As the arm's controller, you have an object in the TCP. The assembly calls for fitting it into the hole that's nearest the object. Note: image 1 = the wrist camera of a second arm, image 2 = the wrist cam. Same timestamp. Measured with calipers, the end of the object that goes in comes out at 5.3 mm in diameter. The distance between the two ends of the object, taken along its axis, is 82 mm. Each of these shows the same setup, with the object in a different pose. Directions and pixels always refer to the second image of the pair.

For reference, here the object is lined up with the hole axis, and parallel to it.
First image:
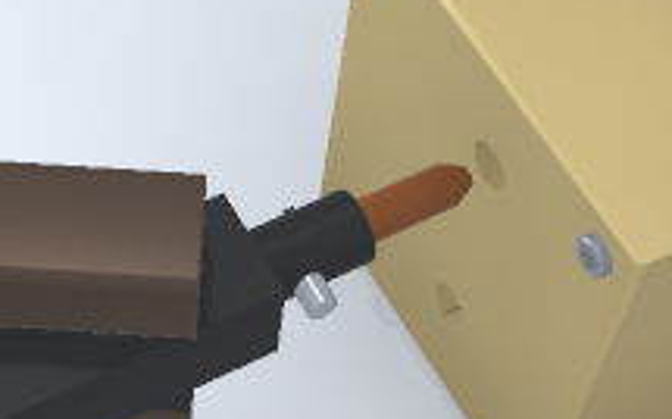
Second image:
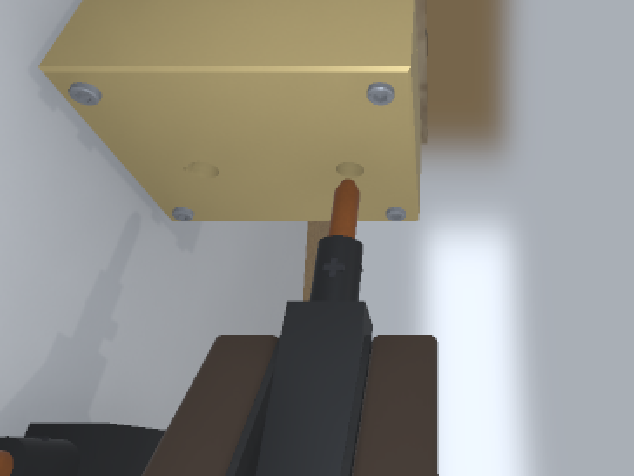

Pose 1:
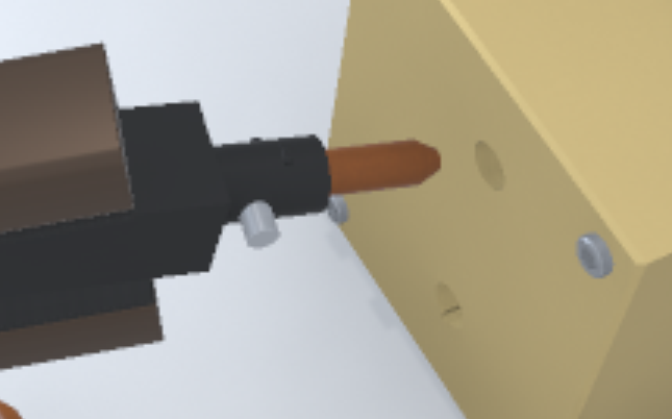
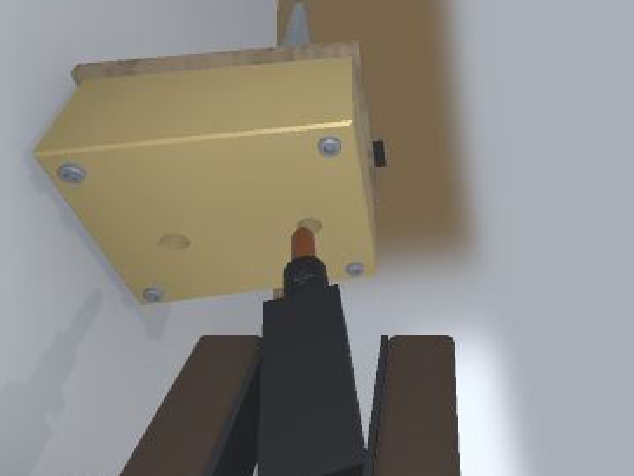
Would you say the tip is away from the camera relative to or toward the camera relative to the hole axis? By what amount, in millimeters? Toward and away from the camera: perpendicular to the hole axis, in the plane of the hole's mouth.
Toward, 3.5 mm
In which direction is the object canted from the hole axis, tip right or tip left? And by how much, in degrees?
Left, 5°
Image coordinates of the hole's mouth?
(309, 226)
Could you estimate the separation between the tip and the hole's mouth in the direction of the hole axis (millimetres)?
4.6 mm
